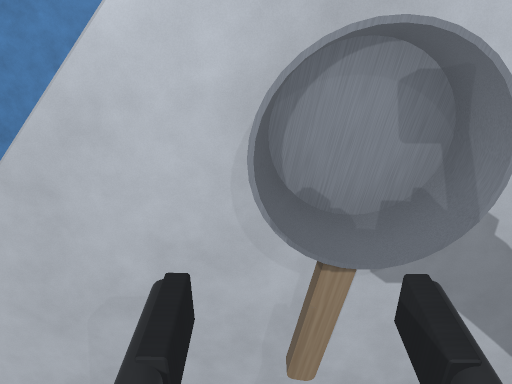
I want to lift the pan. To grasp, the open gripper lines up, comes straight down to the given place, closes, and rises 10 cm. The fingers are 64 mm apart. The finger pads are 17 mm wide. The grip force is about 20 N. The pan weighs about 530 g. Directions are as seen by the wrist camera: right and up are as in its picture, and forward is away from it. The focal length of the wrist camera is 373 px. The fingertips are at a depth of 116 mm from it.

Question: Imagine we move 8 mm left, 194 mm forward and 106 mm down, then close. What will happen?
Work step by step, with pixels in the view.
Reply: Open fingertips: (223, 358) and (299, 359)
Their height above the table: 24 mm
Way in: a finger hits the pan at (312, 376).
Answer: A finger hits the pan on the way in.

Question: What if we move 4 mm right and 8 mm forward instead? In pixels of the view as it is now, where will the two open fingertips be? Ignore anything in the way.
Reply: (209, 290) and (401, 291)

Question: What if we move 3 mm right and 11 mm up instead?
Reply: (201, 263) and (406, 264)
